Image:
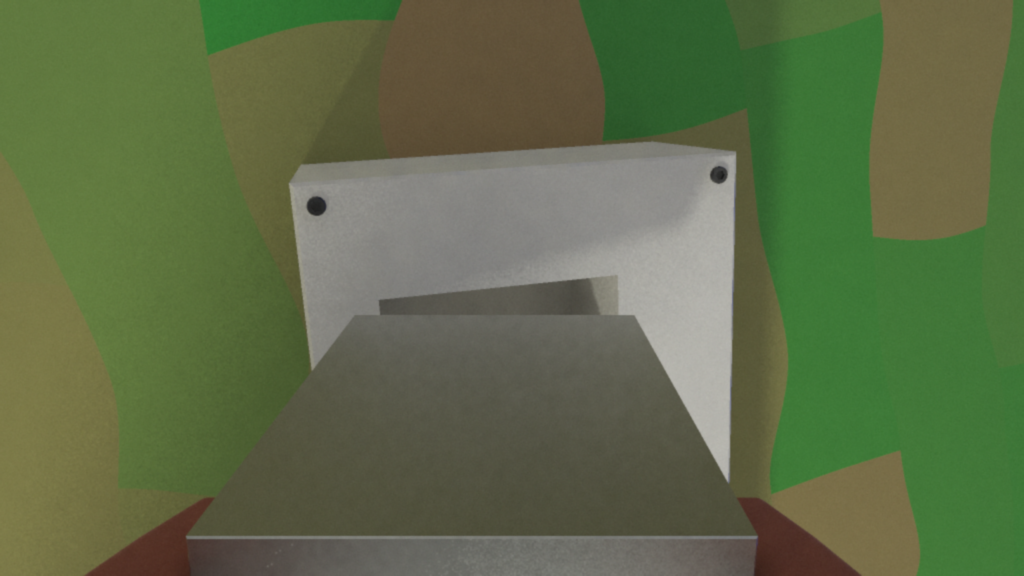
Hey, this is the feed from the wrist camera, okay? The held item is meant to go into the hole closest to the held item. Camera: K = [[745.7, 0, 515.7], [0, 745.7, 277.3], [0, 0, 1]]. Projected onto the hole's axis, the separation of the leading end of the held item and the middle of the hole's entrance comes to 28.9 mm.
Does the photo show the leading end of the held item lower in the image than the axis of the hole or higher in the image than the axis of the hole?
higher

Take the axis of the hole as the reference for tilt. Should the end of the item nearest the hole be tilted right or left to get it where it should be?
left

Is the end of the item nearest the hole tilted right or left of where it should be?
right

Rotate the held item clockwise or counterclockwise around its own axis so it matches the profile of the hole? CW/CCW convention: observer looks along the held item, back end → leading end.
counterclockwise

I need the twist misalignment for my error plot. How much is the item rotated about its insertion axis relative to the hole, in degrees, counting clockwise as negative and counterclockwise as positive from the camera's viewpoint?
-3°

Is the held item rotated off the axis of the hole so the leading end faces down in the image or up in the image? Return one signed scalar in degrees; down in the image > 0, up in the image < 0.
0

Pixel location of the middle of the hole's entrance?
[505, 341]

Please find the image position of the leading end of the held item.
[494, 373]

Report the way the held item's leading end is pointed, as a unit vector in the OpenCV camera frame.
[0.00, -0.23, 0.97]

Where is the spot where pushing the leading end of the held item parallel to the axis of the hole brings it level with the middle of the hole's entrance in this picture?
[472, 334]
